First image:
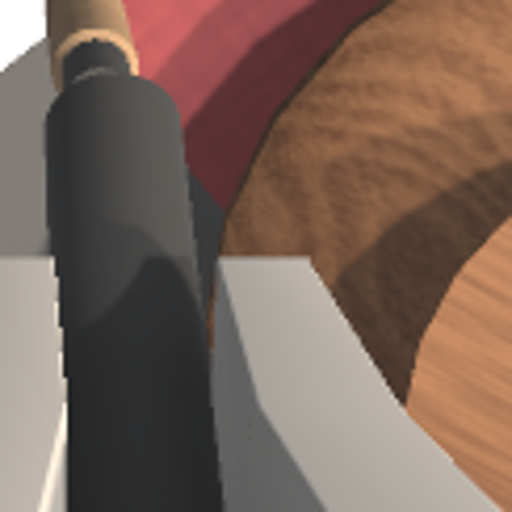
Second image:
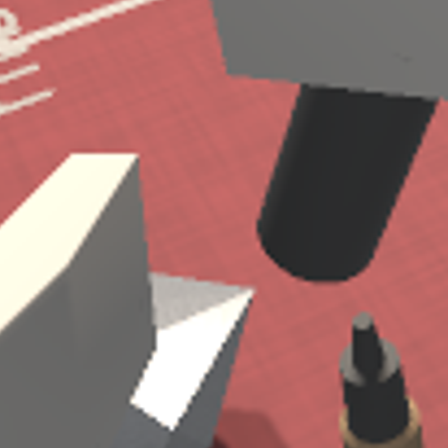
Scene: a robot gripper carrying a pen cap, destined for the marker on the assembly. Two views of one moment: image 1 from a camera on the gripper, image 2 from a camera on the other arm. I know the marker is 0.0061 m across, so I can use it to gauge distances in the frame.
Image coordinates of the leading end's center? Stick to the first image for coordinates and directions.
(112, 125)
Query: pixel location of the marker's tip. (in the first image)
(104, 119)
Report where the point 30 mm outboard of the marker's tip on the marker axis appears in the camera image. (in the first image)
(128, 250)
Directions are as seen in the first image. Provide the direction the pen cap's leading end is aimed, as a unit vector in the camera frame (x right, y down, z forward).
[0.01, -0.64, 0.77]
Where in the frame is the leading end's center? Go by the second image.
(316, 235)
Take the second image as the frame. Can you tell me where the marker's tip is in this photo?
(362, 320)
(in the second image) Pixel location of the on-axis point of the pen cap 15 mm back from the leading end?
(360, 118)
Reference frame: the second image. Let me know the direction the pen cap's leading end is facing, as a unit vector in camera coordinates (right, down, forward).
[-0.33, 0.65, 0.68]
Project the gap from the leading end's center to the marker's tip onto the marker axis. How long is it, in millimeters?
10.6 mm
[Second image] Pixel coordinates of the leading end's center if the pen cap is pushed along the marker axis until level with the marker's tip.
(332, 317)
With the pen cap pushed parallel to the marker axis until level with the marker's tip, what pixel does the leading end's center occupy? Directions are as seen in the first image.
(104, 86)
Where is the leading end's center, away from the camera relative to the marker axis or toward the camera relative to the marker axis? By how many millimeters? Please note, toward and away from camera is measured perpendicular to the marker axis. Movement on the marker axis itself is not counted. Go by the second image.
away, 1.0 mm
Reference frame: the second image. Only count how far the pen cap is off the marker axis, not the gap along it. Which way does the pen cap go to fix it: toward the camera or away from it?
Toward the camera, 1.0 mm.
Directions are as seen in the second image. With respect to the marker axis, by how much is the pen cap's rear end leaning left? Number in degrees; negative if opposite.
-19
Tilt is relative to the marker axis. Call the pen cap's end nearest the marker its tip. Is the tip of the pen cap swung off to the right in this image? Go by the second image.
No.
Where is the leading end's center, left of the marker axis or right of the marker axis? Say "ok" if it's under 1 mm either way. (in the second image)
left
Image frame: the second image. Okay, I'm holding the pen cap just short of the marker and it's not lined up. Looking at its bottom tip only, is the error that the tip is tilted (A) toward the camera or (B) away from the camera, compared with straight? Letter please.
B
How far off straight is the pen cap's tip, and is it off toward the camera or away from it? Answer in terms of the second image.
8°, away from the camera
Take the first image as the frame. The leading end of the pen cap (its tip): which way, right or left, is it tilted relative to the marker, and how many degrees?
Right, 4°
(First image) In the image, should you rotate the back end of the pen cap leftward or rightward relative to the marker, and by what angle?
Rightward, 4°
